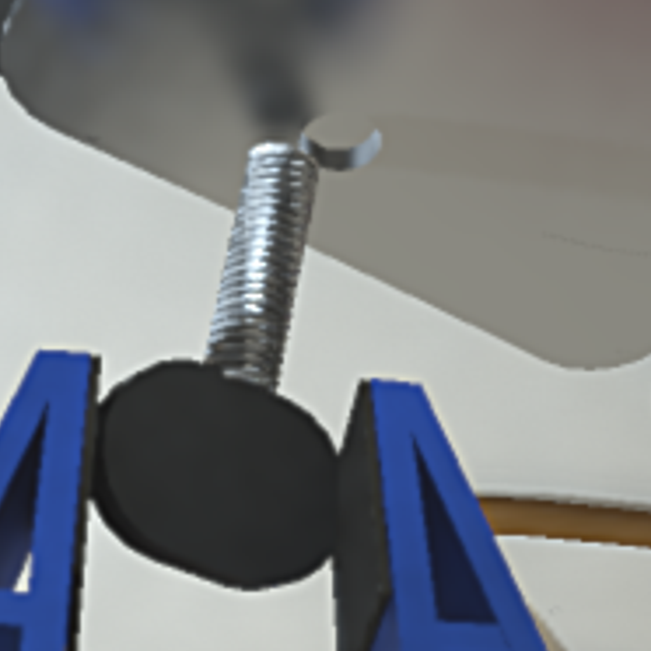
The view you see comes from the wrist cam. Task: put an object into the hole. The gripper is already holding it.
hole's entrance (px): [340, 142]
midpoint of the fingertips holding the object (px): [220, 428]
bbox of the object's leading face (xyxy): [249, 142, 319, 183]
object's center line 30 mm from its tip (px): [211, 512]
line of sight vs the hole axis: 43°
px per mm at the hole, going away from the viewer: 8.8
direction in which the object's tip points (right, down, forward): [0.19, -0.92, 0.35]
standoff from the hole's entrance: 3.2 mm
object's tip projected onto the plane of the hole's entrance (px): [283, 135]
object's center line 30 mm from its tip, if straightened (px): [288, 477]
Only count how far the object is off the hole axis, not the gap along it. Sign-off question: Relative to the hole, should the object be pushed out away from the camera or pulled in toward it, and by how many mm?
Out away from the camera, 0.9 mm
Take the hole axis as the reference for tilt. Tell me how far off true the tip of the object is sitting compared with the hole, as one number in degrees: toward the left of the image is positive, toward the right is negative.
-11°
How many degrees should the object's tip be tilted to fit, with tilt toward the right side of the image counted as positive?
-11°
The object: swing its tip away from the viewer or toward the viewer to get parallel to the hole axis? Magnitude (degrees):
away, 12°
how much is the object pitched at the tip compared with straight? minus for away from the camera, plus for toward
+12°
